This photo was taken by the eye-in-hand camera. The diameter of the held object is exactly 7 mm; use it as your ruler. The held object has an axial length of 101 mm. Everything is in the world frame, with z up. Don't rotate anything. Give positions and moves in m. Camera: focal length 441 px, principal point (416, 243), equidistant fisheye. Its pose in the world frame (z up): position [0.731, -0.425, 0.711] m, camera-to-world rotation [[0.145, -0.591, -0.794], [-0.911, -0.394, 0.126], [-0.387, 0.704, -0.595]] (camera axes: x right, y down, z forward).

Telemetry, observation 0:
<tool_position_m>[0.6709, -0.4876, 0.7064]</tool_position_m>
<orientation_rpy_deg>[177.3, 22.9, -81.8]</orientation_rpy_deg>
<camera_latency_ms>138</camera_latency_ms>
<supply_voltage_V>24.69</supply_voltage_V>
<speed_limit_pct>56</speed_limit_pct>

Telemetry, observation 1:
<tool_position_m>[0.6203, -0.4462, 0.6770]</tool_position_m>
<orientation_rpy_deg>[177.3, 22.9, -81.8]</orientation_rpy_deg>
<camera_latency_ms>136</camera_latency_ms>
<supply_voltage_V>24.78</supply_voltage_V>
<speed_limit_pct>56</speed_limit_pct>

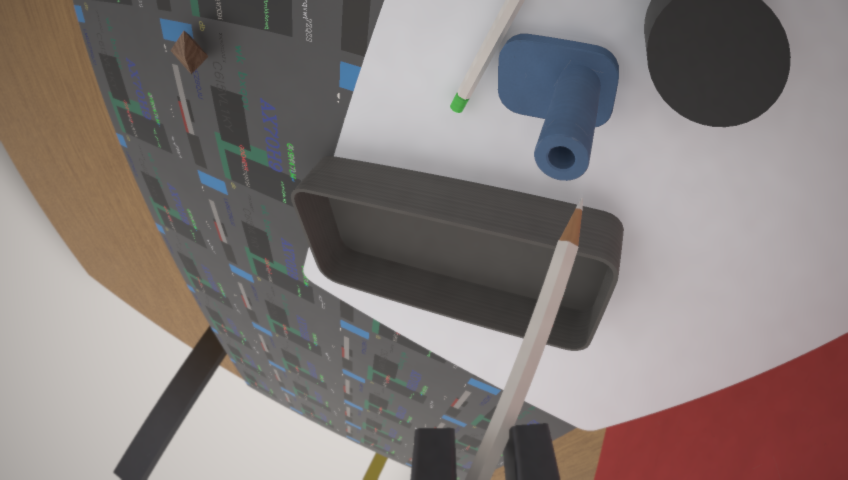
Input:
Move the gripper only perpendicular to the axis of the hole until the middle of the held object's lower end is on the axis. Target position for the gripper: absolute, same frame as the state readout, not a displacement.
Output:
[0.6187, -0.4372, 0.6770]

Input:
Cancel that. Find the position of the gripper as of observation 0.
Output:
[0.6709, -0.4876, 0.7064]

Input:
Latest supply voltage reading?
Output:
24.78 V

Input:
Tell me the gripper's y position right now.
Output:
-0.4462
